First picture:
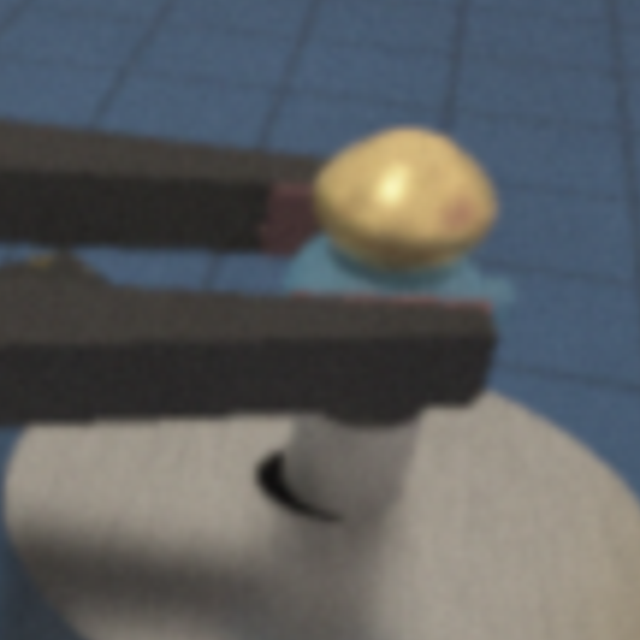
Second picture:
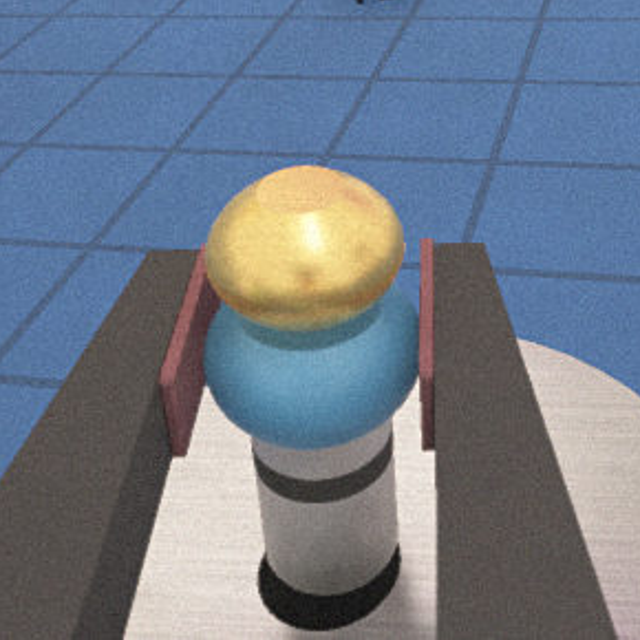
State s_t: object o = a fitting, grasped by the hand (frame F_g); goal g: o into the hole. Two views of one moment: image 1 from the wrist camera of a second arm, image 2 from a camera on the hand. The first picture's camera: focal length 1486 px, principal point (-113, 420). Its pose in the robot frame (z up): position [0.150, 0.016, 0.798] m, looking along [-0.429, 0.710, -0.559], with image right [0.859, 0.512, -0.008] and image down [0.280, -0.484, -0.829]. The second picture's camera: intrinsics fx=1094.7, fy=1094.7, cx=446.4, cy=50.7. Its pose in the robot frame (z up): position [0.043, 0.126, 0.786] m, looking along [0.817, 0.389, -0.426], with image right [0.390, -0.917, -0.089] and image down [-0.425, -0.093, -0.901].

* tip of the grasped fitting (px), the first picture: (342, 480)
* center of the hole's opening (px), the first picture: (318, 482)
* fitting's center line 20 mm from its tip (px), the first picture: (369, 358)
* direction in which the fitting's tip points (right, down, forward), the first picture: [0.02, 0.79, 0.61]
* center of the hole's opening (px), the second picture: (329, 565)
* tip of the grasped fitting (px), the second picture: (332, 540)
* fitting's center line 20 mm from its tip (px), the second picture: (320, 412)
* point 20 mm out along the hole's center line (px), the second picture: (304, 437)
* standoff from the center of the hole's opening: 0.6 mm
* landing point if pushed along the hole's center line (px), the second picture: (332, 543)
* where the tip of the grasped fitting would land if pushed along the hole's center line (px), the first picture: (341, 484)

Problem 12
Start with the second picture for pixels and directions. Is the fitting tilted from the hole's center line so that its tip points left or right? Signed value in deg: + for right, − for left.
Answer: -4

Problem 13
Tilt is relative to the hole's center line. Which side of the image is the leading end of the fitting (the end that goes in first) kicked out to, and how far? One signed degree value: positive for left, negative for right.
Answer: 4°

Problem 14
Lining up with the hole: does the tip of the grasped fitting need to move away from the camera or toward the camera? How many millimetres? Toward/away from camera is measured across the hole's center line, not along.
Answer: toward, 3.0 mm

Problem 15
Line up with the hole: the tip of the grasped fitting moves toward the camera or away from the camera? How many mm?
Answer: toward, 3.0 mm

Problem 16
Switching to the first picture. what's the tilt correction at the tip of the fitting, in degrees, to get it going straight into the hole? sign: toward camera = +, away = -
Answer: +4°
